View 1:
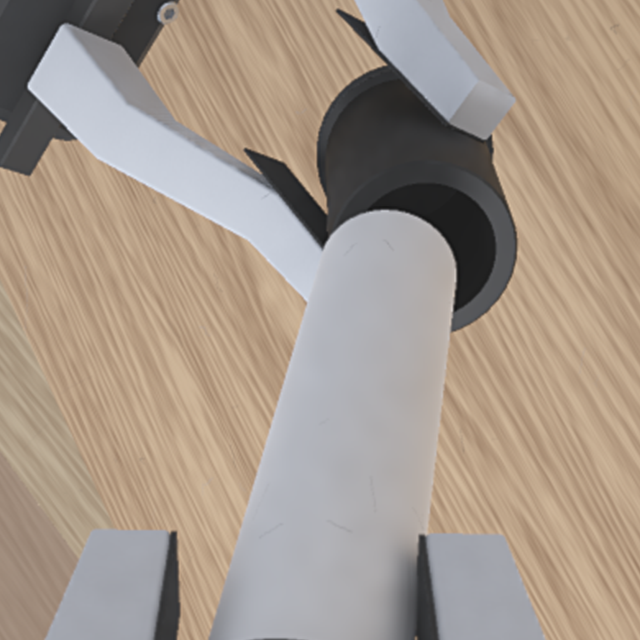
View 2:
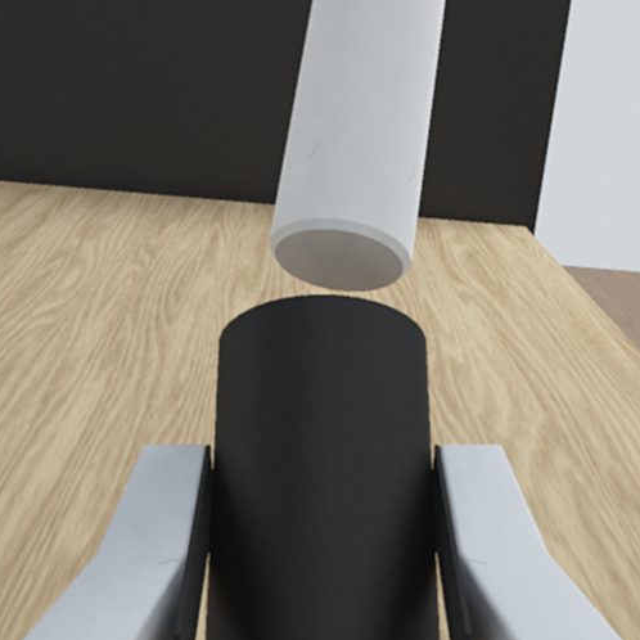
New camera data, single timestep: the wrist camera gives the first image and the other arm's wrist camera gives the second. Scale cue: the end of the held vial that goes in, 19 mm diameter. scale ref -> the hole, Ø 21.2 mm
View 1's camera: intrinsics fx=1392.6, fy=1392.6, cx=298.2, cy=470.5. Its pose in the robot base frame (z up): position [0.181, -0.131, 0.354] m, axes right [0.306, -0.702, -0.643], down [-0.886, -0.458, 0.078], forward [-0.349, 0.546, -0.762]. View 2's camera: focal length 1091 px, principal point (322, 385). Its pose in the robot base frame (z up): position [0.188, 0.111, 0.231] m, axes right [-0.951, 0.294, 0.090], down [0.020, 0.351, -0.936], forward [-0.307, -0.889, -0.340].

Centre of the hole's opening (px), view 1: (423, 253)
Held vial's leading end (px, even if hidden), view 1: (388, 270)
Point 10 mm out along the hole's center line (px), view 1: (428, 280)
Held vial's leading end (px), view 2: (338, 262)
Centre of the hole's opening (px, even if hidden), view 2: (322, 344)
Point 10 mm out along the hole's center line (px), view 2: (322, 279)
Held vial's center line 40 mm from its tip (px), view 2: (376, 19)
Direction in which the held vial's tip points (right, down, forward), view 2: [-0.14, 0.92, -0.36]
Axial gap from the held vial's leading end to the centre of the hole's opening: 10 mm
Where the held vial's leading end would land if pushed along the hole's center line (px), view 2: (339, 325)
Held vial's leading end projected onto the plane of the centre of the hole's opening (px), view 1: (384, 245)
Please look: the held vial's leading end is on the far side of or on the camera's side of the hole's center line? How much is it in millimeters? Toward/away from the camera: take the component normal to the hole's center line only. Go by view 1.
Camera's side, 2 mm
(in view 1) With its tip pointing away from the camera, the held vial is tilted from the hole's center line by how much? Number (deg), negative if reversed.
-3
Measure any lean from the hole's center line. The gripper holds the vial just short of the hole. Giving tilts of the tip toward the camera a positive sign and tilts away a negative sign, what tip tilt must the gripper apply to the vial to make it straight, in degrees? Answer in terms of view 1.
-3°
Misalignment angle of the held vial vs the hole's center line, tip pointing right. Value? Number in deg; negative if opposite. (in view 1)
+9
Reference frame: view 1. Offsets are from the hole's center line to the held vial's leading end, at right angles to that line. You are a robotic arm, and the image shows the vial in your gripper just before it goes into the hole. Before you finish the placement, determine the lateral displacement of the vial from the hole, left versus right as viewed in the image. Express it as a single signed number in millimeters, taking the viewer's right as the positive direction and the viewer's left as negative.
-5 mm
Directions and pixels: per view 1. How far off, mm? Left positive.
5 mm
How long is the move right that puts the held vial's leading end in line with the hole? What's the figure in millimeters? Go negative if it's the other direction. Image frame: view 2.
-2
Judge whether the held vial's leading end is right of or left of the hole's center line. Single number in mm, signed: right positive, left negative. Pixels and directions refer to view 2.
+2
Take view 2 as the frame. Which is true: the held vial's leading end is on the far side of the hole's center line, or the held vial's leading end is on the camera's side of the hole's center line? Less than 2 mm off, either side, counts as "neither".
Camera's side
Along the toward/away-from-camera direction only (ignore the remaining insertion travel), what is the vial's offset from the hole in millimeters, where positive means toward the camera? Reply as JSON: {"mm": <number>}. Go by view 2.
{"mm": 5}
